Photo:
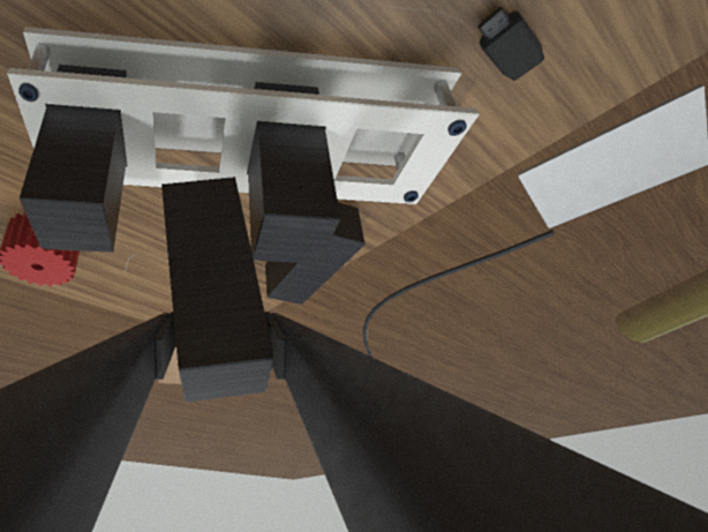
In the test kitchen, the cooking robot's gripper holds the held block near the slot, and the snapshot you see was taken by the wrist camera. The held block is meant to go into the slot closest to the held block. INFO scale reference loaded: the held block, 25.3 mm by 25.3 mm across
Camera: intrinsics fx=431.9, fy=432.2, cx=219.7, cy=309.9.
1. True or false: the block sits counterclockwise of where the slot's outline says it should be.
True.
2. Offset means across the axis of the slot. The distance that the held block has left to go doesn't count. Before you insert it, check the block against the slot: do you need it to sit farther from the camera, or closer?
Closer
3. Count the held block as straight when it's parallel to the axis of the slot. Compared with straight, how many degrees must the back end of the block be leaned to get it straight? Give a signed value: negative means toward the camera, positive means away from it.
+2°
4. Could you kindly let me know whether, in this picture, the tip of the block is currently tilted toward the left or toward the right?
The tip is tilted toward the left.
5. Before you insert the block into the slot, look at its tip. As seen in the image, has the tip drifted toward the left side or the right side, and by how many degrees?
The left side, 7 degrees
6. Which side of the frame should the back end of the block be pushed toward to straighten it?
Left
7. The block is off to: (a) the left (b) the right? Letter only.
b
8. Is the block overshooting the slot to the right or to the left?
right
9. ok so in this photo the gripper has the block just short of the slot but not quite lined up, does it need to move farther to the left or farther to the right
farther to the left
